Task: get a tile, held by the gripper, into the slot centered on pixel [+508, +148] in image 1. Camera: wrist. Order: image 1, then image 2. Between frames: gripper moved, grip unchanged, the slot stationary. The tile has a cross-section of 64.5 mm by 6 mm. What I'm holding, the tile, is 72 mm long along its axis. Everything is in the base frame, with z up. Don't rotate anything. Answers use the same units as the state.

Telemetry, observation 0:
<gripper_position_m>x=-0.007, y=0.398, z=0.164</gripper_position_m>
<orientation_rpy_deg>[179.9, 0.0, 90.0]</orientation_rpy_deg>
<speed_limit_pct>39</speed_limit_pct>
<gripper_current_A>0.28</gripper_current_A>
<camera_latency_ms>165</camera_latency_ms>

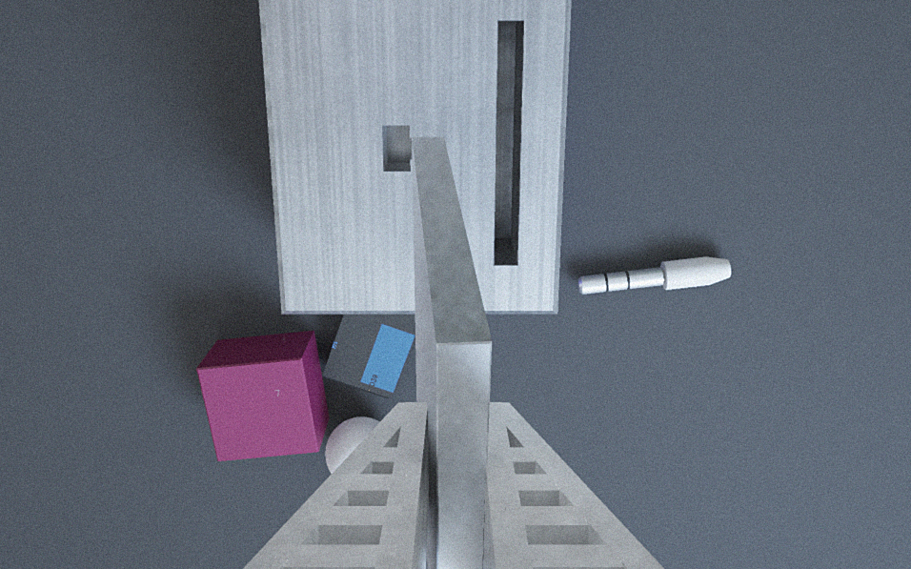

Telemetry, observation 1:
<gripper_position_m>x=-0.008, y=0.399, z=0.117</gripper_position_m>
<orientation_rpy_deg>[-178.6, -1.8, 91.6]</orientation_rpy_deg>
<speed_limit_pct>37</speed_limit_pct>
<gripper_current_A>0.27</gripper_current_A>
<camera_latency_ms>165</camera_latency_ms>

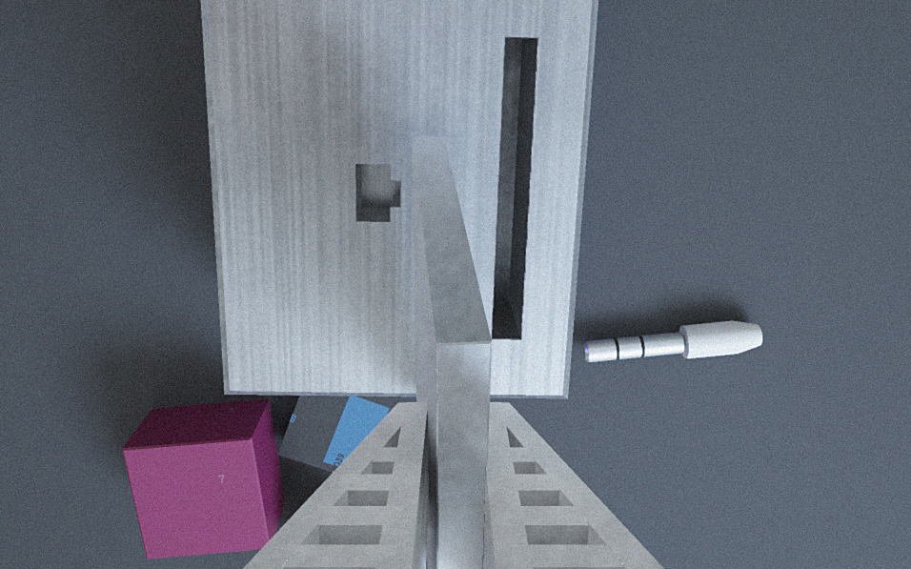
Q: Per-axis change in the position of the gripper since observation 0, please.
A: x=-0.001, y=0.001, z=-0.047
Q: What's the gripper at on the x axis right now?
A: -0.008 m
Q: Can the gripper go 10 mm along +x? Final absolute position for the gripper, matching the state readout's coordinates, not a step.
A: x=0.002, y=0.399, z=0.117
